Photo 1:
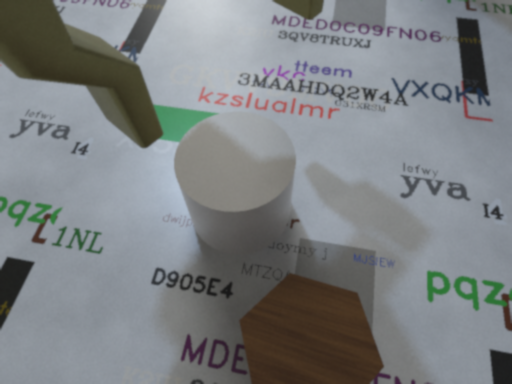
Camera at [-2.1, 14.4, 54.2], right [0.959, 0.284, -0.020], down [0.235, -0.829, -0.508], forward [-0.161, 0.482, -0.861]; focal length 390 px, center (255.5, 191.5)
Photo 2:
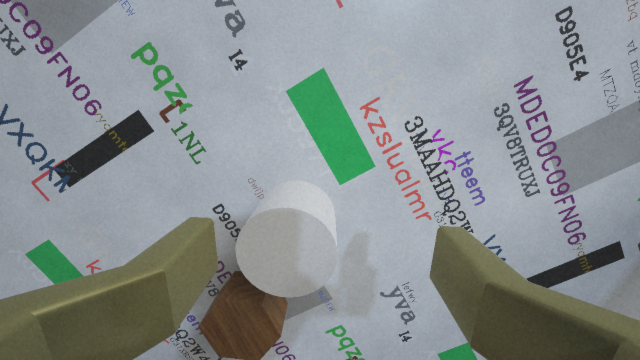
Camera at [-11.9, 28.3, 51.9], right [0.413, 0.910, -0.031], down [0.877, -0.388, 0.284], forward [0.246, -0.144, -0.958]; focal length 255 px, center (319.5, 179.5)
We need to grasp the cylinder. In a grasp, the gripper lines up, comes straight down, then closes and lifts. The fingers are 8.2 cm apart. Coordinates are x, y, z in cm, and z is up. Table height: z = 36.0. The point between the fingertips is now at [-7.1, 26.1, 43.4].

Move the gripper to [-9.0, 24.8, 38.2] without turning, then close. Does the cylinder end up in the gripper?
No.
